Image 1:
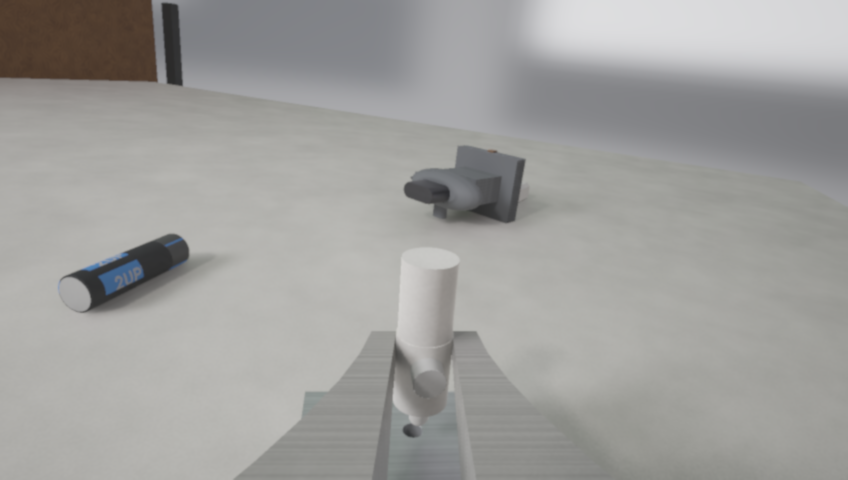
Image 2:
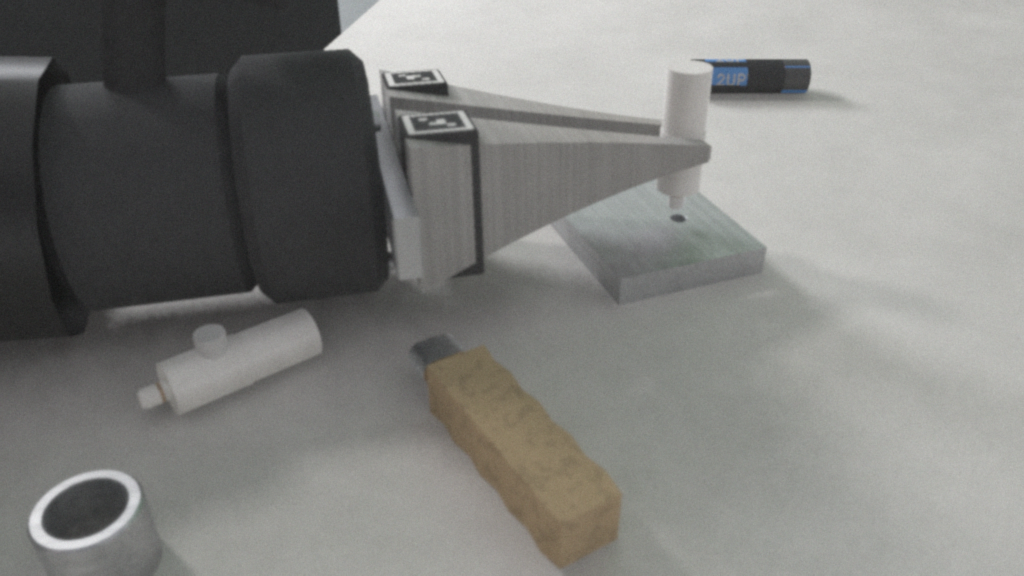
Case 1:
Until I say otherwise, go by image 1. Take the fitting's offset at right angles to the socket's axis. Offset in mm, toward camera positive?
1.8 mm

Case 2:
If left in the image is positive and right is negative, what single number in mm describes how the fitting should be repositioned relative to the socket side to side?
+1.1 mm

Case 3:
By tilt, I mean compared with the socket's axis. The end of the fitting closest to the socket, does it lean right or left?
It leans right.
